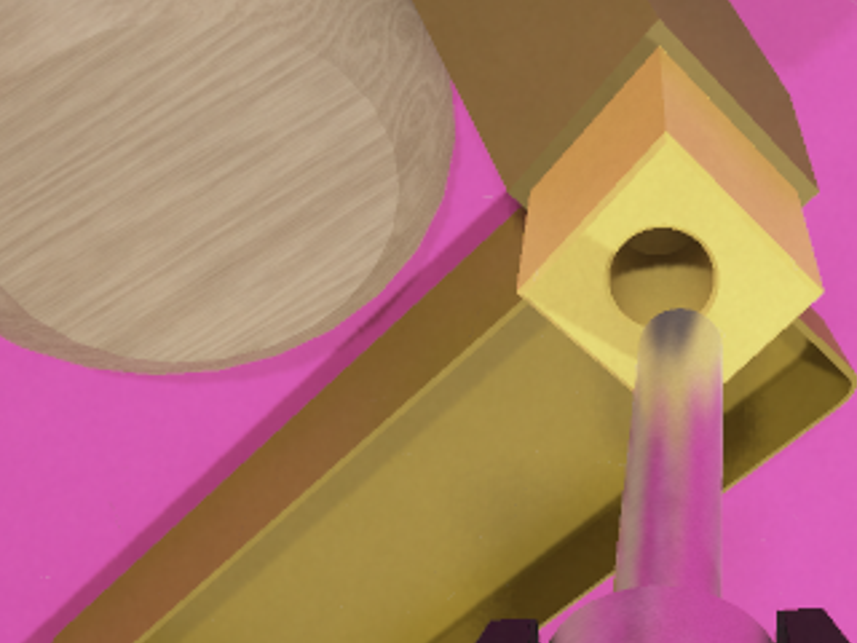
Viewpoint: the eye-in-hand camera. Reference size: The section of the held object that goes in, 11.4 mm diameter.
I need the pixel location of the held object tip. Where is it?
(680,348)
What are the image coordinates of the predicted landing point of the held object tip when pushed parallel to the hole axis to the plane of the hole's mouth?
(680,341)
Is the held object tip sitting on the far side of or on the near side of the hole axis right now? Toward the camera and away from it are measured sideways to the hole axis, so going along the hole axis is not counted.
Far side
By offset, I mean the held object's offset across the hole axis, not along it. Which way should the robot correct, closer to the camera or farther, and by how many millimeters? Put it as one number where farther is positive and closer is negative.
-9 mm
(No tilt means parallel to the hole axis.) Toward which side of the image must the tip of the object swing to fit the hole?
Left
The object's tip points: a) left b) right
b
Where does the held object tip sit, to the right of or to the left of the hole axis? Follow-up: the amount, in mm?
Right, 2 mm
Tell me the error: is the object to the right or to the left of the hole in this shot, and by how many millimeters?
To the right, 2 millimeters
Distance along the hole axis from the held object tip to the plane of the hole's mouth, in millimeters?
2 mm
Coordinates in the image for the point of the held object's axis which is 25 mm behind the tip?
(675,447)
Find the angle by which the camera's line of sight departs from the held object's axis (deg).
27°
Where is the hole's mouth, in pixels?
(661,281)
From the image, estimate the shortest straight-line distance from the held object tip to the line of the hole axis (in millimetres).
9 mm
